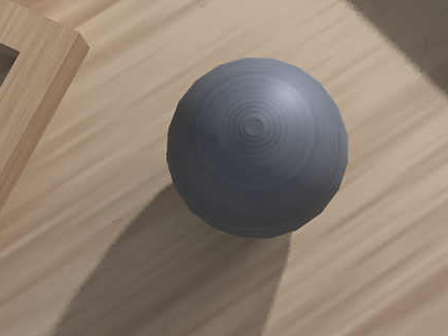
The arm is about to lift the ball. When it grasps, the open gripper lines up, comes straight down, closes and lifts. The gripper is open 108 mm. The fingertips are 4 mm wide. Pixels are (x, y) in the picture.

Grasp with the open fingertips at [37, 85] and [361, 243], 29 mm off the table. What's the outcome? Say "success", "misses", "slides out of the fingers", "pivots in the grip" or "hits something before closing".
success
